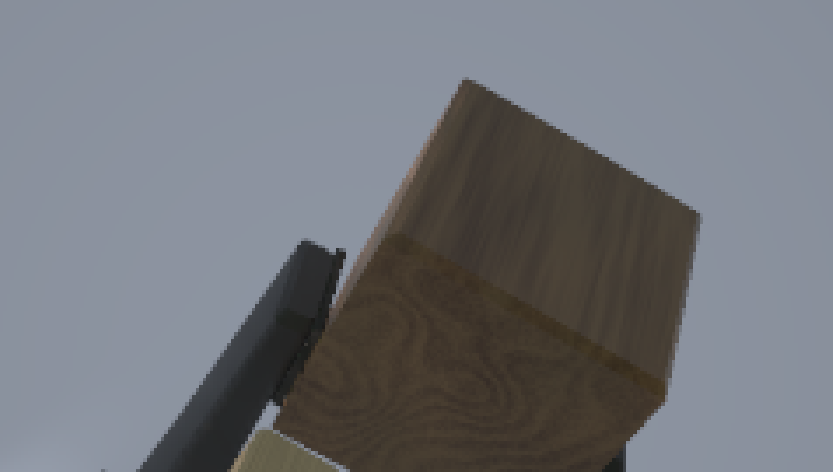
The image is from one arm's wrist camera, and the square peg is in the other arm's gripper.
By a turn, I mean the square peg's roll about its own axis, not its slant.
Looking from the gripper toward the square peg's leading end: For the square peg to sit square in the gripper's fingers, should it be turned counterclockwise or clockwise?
Clockwise
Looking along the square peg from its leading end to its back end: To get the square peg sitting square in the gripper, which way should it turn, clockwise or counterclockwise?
Counterclockwise
